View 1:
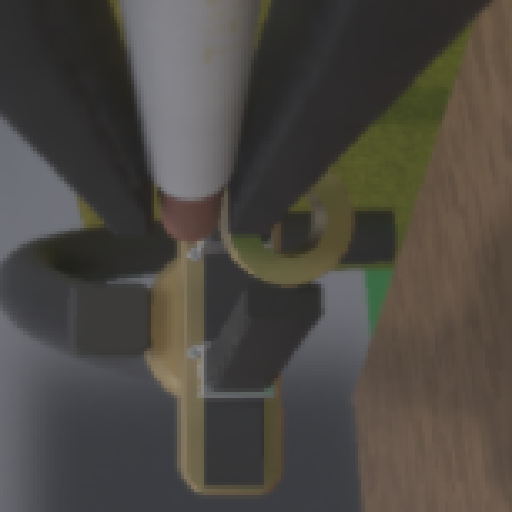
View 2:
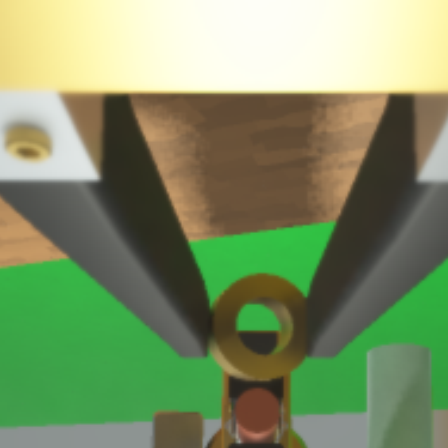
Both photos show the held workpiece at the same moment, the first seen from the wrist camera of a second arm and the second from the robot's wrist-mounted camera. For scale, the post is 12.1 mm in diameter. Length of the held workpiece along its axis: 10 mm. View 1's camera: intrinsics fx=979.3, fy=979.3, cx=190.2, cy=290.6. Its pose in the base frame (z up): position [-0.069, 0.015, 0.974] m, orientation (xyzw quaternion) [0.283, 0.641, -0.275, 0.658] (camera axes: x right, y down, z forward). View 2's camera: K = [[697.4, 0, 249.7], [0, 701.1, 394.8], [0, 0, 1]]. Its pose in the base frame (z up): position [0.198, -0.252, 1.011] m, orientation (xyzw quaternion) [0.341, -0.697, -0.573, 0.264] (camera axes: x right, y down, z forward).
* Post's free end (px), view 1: (190, 212)
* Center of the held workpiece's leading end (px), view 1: (291, 221)
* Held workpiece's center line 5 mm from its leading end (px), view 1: (285, 220)
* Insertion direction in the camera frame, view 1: [0.00, -0.14, -0.99]
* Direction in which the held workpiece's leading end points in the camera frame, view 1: [0.14, 0.13, -0.98]
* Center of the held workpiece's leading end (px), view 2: (254, 331)
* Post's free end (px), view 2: (257, 410)
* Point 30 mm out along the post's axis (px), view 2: (257, 388)
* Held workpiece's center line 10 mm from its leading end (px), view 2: (264, 326)
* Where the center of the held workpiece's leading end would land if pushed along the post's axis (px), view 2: (254, 335)
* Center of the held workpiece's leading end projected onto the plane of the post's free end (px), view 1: (293, 217)
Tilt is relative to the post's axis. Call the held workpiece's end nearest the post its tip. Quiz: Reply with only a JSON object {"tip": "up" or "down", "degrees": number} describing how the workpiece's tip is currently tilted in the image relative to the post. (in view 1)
{"tip": "down", "degrees": 16}
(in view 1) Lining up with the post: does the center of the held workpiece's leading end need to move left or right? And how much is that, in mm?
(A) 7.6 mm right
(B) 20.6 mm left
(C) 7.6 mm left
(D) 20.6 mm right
B
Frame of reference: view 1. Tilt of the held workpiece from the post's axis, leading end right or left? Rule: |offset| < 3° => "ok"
Right
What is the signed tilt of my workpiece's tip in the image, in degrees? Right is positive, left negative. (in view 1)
8°
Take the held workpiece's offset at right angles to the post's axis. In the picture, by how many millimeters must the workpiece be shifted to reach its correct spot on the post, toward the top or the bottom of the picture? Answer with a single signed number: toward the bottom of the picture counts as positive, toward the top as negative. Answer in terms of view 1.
-1.0 mm
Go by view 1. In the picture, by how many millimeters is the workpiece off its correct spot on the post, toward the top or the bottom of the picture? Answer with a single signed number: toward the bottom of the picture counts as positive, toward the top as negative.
+1.0 mm
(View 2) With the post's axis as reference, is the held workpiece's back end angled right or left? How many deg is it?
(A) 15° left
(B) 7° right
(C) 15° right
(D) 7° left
C
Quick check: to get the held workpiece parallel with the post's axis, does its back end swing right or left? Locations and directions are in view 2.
Left
